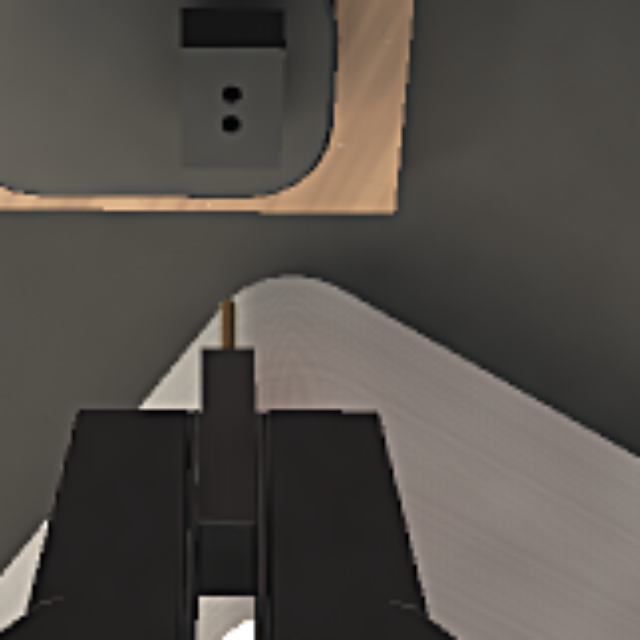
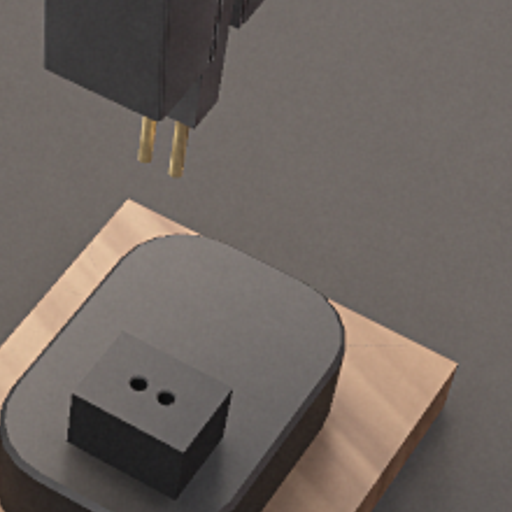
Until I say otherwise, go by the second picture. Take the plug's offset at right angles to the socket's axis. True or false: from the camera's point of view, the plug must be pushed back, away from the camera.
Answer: False
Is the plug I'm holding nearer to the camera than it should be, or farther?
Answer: It's farther than it should be.
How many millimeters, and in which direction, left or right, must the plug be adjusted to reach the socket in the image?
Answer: 2.5 mm, right
